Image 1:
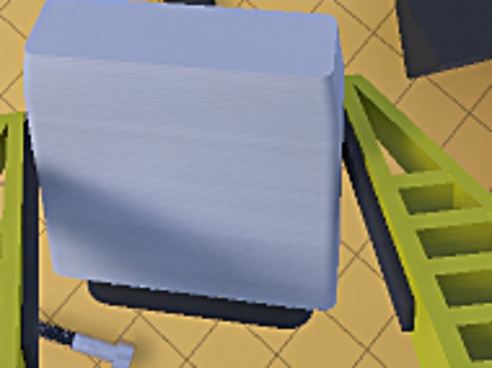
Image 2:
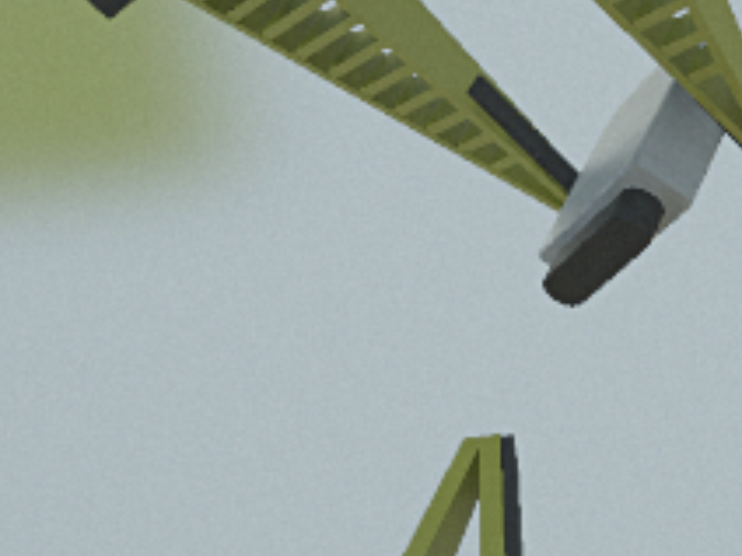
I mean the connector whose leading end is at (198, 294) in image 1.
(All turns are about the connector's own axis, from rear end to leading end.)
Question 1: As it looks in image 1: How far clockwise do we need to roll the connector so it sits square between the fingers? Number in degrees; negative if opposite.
-17
